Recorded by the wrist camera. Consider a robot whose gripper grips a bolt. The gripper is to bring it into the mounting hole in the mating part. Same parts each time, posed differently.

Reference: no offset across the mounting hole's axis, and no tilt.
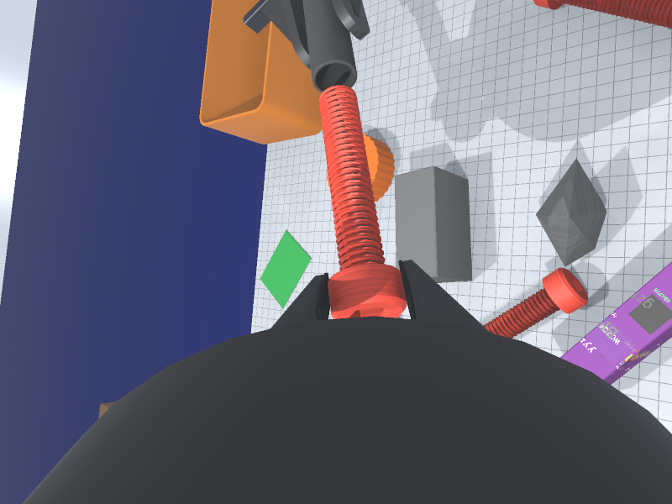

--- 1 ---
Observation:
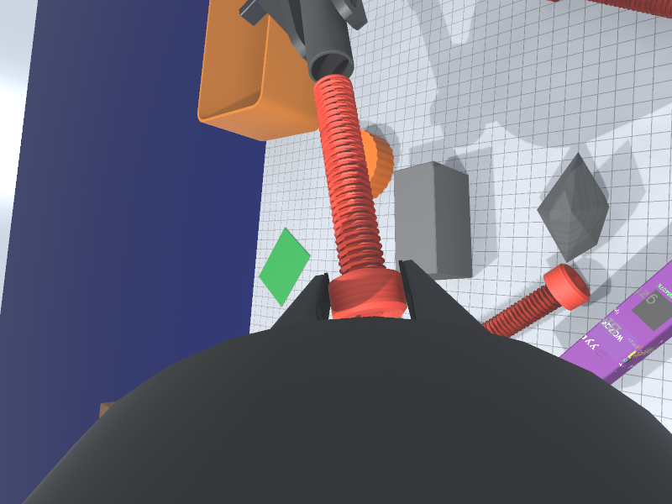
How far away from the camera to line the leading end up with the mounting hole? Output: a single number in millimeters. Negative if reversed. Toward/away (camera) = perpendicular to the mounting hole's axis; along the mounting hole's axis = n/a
+2
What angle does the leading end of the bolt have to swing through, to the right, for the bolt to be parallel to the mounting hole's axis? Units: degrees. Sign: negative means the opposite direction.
+1
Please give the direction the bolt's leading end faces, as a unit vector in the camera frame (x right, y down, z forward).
[-0.13, -0.92, 0.38]

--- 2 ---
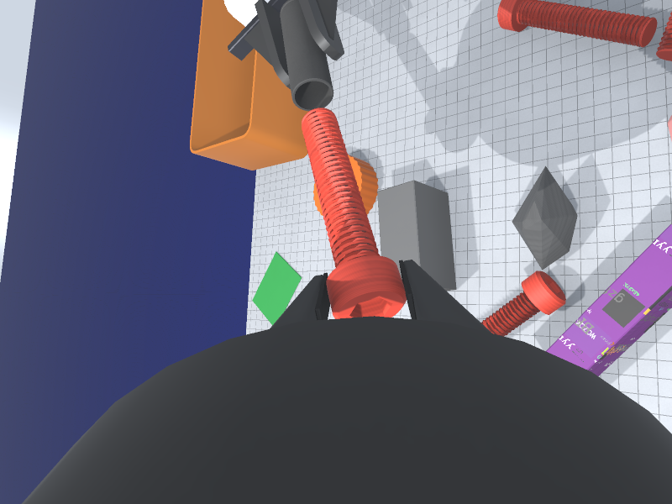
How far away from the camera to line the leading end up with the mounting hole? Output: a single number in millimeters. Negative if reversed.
+2
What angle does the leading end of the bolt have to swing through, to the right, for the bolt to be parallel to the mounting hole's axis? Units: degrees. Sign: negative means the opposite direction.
+4
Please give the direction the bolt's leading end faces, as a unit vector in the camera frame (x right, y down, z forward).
[-0.19, -0.79, 0.59]

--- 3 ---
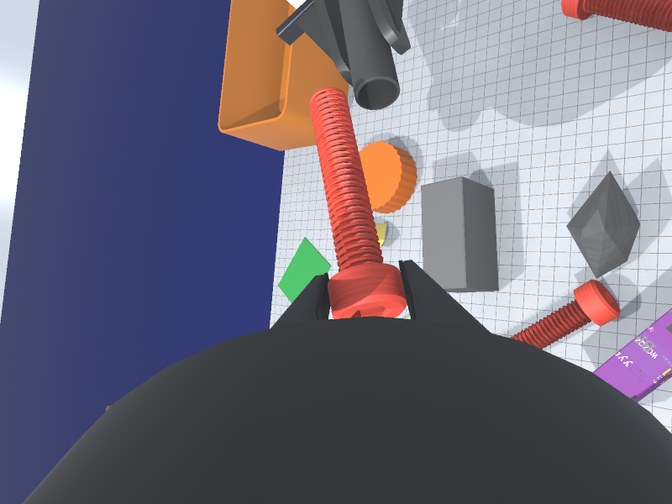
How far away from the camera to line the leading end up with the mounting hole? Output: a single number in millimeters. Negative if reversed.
+5
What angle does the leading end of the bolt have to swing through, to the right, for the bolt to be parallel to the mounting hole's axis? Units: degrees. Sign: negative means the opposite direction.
+3
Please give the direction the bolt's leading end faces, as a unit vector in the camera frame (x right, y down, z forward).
[-0.15, -0.87, 0.47]

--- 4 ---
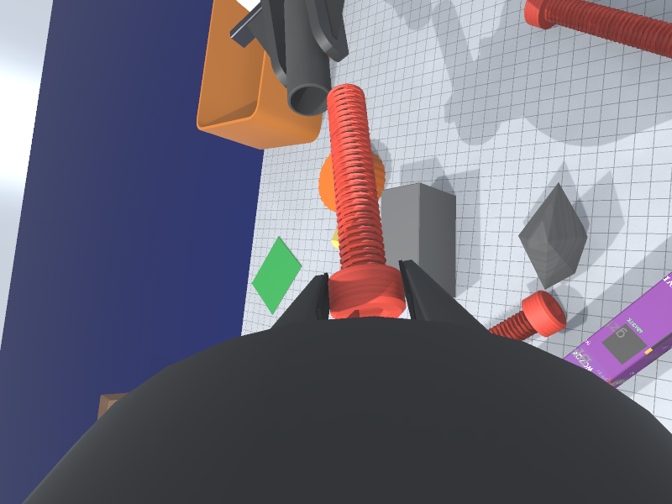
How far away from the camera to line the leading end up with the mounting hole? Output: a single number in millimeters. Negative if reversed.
+5
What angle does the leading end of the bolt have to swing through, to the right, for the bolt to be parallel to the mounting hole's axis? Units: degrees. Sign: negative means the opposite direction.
0
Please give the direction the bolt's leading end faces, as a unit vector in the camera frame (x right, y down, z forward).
[-0.07, -0.89, 0.46]

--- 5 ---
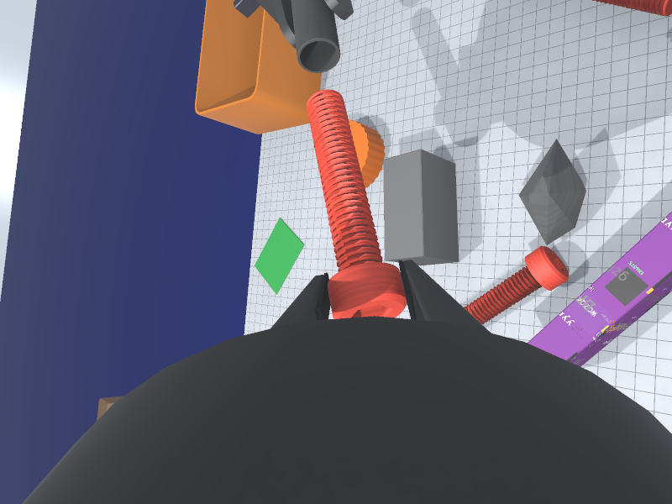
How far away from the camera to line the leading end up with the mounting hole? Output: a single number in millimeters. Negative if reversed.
0
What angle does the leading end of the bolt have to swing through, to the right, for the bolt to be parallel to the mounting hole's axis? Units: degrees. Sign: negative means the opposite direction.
+4
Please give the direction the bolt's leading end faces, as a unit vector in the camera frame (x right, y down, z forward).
[-0.16, -0.86, 0.48]

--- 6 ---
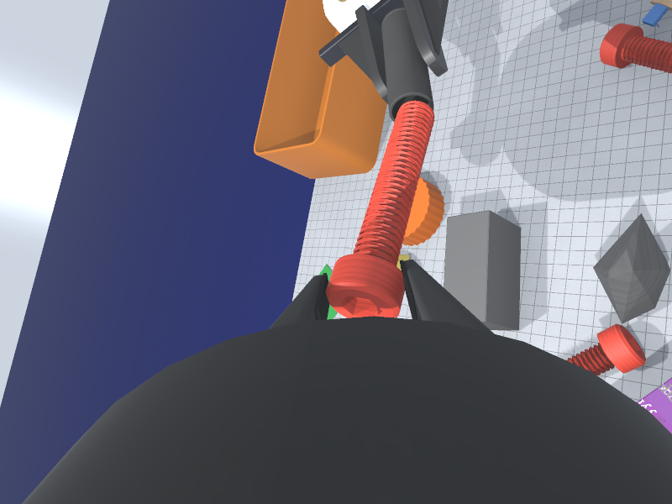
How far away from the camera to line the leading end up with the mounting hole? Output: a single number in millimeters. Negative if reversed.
+1
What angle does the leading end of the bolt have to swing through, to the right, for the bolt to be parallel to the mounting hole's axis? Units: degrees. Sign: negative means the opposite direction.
-15
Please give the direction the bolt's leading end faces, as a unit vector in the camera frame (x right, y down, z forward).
[0.28, -0.80, 0.53]

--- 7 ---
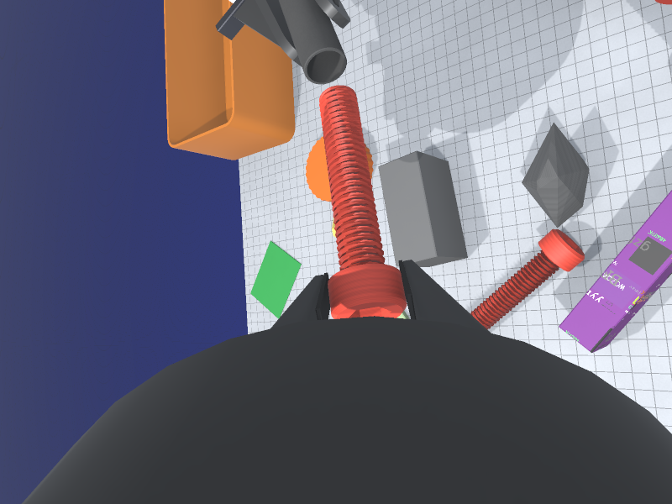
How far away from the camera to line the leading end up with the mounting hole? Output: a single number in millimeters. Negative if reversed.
0
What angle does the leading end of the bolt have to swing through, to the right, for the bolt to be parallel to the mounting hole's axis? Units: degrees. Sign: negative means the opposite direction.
-9
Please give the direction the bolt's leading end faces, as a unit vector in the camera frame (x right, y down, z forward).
[-0.10, -0.88, 0.46]
